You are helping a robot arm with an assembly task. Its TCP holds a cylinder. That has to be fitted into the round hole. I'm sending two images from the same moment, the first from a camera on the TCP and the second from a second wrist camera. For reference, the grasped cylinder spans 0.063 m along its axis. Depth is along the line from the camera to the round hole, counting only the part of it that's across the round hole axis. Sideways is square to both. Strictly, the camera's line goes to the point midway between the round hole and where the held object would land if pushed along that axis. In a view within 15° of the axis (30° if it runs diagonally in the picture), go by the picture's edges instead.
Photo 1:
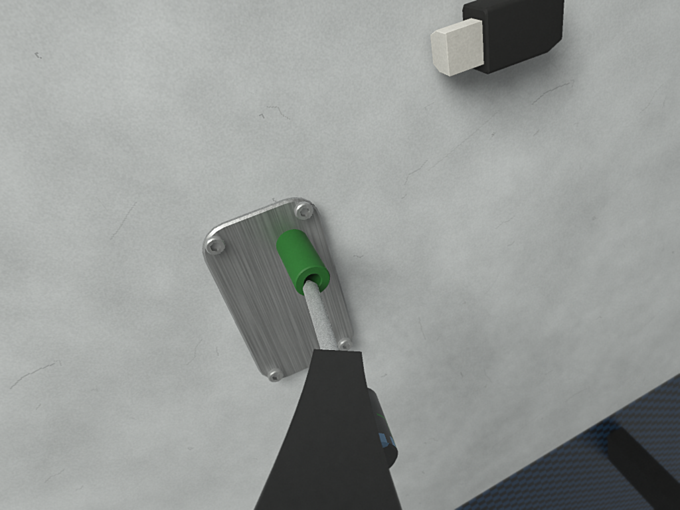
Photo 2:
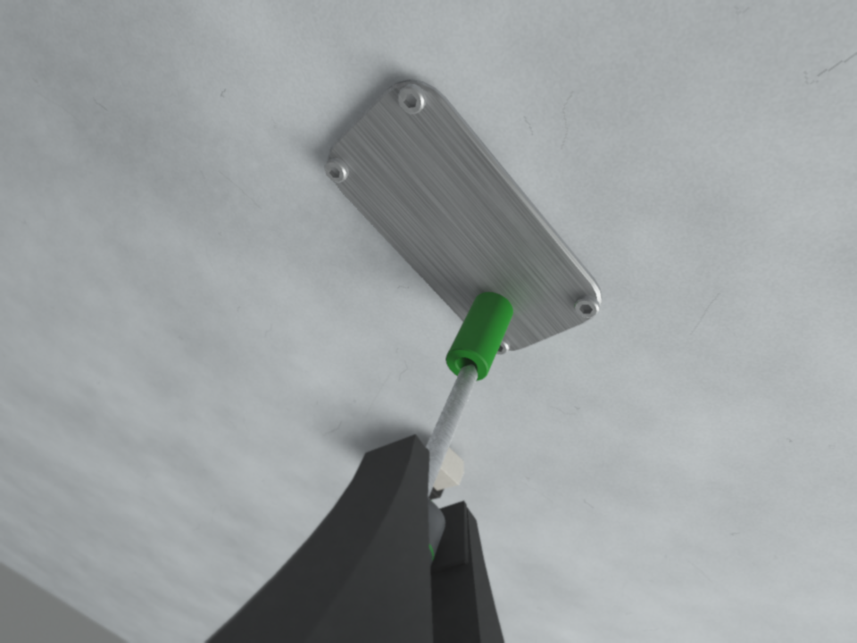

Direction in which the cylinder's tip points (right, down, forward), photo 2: [0.32, -0.56, 0.77]
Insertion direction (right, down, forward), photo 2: [0.36, -0.64, 0.68]
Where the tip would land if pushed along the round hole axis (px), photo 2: (471, 366)
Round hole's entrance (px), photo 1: (312, 281)
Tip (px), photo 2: (471, 367)
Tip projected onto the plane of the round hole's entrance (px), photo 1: (308, 281)
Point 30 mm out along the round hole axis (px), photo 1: (346, 343)
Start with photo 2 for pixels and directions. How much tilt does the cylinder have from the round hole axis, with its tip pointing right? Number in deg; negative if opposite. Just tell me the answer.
-1
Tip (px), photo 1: (308, 282)
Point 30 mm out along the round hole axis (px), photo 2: (424, 456)
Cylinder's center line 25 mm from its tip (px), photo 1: (326, 339)
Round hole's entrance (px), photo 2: (466, 366)
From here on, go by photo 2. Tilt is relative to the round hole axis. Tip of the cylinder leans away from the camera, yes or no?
Yes
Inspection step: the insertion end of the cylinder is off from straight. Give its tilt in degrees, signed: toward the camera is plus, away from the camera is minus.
-7°
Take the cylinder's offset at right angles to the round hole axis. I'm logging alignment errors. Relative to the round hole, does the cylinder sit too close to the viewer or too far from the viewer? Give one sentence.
It sits too close to the viewer.
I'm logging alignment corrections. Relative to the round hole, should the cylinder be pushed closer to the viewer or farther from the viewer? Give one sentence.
It should be pushed farther from the viewer.
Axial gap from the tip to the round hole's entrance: 0.3 mm
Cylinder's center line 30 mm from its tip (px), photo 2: (436, 450)
